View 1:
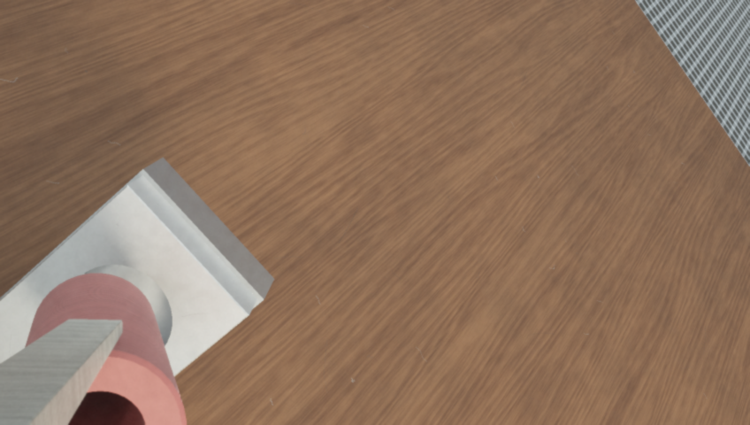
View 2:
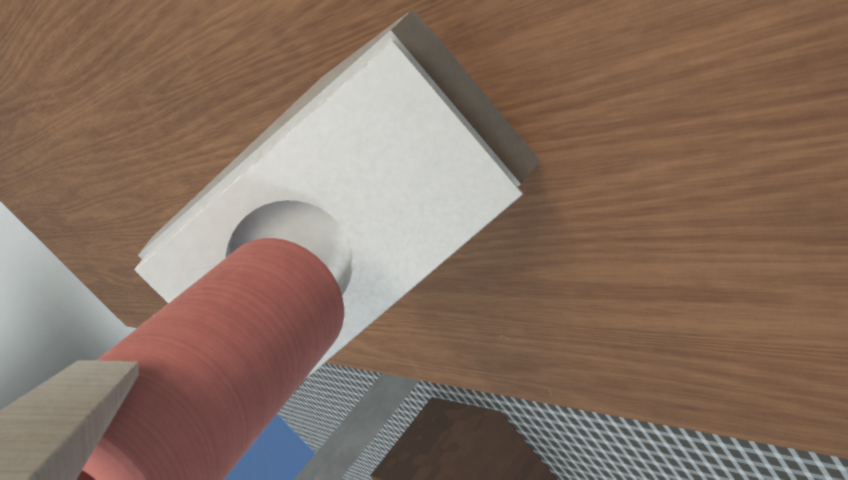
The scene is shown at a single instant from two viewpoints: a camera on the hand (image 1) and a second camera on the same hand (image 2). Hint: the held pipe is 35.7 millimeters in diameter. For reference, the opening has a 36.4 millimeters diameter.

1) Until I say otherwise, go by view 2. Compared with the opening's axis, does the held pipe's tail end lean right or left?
left

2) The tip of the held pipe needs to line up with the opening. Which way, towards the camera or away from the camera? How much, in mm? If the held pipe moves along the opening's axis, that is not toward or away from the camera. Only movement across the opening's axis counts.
4.4 mm towards

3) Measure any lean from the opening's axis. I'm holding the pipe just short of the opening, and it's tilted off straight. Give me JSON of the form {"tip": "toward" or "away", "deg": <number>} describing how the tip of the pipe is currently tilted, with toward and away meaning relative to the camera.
{"tip": "toward", "deg": 12}

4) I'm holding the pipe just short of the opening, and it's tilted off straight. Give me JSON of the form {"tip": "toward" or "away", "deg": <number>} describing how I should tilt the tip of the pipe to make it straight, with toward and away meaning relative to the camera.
{"tip": "away", "deg": 12}
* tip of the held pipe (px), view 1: (95, 331)
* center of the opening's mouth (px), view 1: (118, 316)
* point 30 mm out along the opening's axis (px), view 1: (82, 354)
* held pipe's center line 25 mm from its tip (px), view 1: (95, 353)
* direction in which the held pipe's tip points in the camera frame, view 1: [-0.33, -0.11, 0.94]
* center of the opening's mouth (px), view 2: (289, 262)
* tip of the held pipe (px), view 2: (281, 300)
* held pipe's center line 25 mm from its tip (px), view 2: (236, 344)
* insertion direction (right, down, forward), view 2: [-0.09, -0.25, 0.96]
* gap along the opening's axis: 22.3 mm
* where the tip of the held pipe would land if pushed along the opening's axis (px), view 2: (285, 276)
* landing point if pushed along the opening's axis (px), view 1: (121, 304)

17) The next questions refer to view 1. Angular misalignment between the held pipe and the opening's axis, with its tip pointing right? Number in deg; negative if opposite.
-22

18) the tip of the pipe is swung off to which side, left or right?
left
